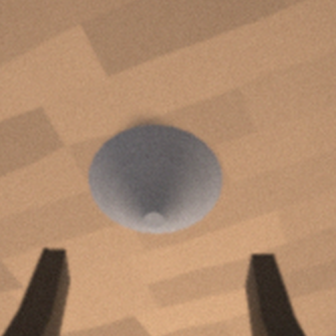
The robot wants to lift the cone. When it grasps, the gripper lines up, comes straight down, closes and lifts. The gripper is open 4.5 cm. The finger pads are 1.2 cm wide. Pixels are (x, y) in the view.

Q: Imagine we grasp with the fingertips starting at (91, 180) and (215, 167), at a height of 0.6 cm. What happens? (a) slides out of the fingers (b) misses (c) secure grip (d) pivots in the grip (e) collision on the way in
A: a
